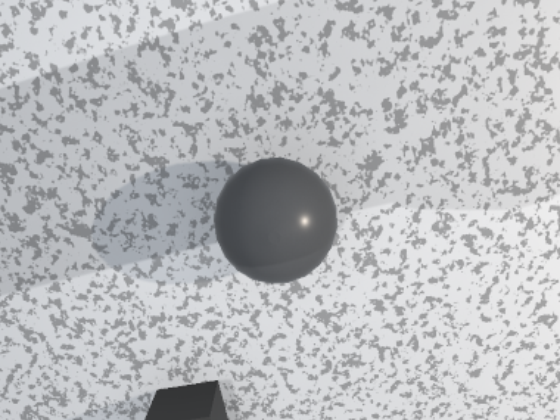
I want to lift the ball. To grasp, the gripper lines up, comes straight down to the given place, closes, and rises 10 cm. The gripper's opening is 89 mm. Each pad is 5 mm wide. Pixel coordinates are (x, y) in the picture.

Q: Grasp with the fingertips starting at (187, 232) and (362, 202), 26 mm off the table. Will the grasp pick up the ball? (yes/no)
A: yes
